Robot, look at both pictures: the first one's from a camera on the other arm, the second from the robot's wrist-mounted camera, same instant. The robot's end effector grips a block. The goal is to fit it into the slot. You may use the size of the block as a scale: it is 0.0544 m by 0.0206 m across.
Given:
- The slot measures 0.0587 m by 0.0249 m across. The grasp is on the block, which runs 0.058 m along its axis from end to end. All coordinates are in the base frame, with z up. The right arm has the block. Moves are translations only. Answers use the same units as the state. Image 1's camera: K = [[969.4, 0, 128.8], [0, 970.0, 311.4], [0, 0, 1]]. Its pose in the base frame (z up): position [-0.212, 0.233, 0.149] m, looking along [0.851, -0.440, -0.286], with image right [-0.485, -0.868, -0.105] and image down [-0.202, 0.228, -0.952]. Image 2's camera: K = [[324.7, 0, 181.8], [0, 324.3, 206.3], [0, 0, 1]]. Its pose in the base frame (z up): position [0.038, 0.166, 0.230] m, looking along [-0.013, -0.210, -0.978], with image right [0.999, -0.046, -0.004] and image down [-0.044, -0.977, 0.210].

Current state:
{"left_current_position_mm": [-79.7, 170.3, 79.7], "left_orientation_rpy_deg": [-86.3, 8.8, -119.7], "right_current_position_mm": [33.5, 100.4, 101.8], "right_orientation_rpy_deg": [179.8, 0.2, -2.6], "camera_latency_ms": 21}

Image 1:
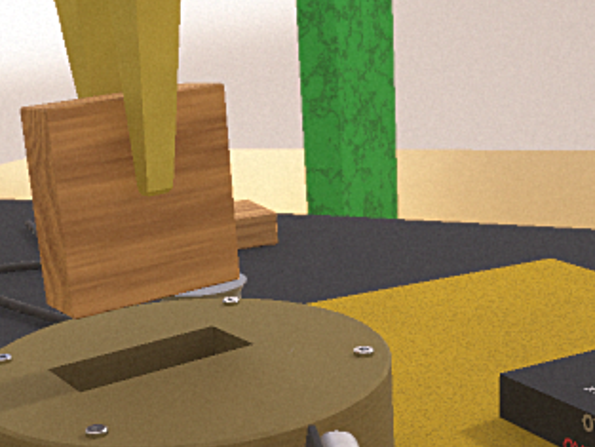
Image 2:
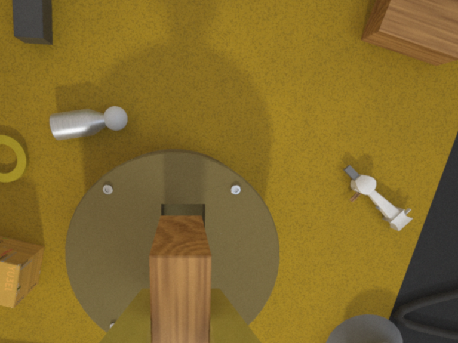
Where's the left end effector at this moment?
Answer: [-79.7, 170.3, 79.7]

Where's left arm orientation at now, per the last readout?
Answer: [-86.3, 8.8, -119.7]

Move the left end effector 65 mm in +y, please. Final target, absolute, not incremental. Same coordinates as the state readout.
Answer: [-79.7, 235.3, 79.7]
